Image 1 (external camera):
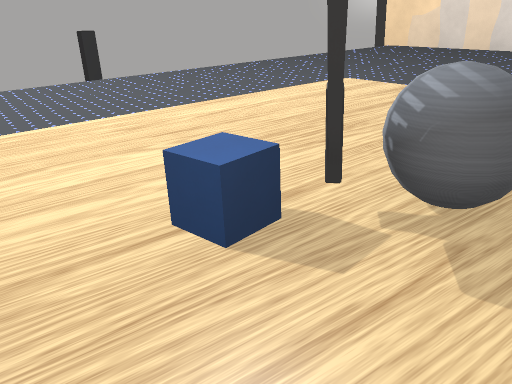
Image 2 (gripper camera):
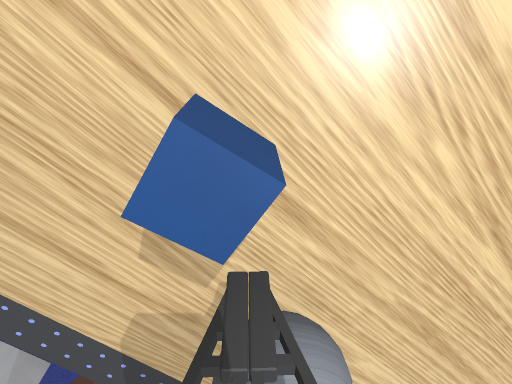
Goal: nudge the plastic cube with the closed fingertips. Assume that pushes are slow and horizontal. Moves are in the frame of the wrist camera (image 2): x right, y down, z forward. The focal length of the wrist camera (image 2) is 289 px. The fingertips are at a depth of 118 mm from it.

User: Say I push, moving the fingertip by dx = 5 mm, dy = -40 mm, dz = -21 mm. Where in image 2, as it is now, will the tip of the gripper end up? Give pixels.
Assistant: [262, 177]

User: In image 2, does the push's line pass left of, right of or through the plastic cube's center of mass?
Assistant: Right of it

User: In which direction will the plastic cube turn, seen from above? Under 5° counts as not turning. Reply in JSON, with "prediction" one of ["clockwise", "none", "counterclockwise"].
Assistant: {"prediction": "counterclockwise"}

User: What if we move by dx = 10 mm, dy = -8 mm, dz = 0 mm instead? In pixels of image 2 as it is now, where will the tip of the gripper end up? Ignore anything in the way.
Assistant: [271, 258]

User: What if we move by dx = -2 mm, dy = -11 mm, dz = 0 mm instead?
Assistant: [243, 249]

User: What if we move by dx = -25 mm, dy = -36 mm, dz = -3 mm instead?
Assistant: [185, 188]

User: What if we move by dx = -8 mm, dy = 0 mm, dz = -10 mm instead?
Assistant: [225, 284]
